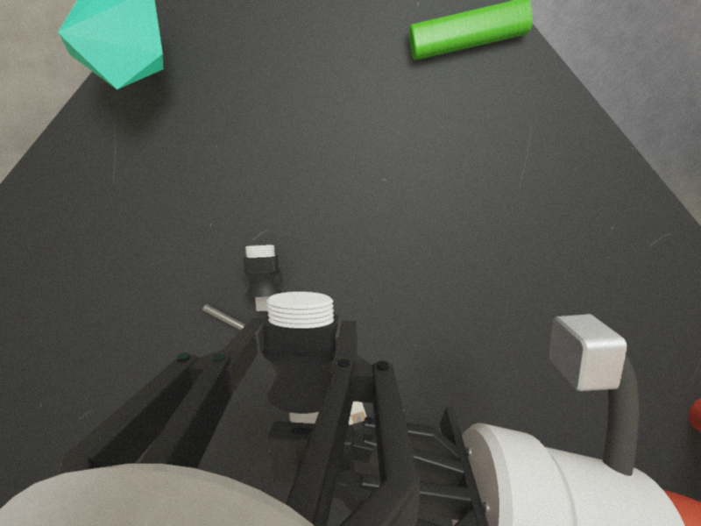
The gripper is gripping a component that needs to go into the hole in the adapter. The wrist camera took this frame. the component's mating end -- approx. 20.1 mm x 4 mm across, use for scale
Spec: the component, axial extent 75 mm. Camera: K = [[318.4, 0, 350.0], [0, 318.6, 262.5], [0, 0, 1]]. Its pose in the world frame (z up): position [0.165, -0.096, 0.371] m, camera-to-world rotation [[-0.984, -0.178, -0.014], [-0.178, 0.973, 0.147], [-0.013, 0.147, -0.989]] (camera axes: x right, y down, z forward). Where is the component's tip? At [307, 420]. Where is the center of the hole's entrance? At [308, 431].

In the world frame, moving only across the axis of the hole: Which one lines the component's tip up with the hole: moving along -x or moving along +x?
+x
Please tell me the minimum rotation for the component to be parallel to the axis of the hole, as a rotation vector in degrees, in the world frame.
[0, 0, 0]
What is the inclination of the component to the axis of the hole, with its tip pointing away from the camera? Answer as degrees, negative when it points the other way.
0
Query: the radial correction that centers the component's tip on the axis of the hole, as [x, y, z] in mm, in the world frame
[0.9, -0.7, -4.6]
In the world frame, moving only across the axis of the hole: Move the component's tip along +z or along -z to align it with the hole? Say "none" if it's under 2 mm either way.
-z
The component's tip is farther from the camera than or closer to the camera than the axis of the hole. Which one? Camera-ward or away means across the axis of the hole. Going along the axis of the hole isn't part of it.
closer
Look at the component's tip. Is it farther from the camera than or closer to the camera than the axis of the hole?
closer
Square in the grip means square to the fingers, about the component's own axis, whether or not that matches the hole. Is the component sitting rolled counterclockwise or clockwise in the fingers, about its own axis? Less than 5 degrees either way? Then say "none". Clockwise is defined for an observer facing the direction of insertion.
none
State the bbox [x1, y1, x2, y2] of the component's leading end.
[290, 416, 324, 423]
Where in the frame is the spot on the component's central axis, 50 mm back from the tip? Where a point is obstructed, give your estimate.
[302, 342]
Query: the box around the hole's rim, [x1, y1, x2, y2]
[291, 427, 326, 435]
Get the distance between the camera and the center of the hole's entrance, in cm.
21.3 cm
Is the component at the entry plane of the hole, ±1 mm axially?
no
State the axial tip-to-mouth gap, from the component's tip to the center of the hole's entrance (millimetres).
12.9 mm
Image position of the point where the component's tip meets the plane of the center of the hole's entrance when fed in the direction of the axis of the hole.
[308, 438]
